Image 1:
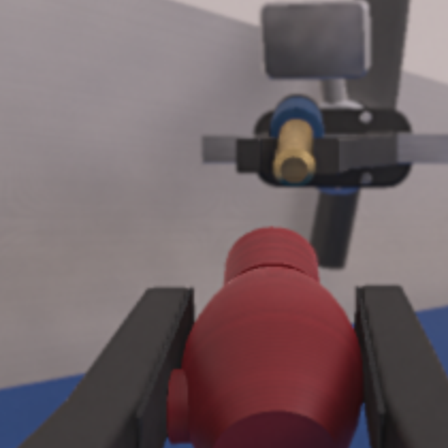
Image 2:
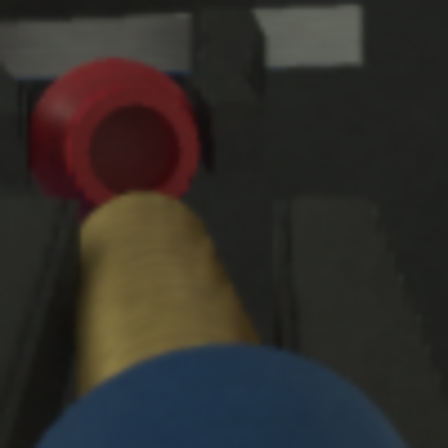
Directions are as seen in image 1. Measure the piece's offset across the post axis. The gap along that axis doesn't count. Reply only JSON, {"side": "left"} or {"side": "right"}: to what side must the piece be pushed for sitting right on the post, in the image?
{"side": "right"}
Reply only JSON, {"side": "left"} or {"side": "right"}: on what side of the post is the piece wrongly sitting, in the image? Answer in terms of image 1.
{"side": "left"}
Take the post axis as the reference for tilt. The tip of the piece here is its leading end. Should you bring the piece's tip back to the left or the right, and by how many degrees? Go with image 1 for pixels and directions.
The right, 3°
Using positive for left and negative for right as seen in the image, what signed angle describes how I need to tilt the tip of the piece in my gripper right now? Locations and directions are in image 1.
-3°
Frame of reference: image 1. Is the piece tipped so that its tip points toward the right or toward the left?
Its tip points toward the left.
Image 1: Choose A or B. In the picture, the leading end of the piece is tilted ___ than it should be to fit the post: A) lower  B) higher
B
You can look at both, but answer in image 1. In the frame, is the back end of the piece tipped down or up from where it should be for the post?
down
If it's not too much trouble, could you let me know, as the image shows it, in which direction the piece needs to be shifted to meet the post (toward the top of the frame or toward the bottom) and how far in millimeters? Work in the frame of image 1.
Toward the top of the frame, 2.8 mm
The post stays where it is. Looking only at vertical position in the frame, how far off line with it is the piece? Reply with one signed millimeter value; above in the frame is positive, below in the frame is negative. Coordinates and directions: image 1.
-2.8 mm
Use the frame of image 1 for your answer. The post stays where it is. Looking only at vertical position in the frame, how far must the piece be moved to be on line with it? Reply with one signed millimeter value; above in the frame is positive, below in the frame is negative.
+2.8 mm
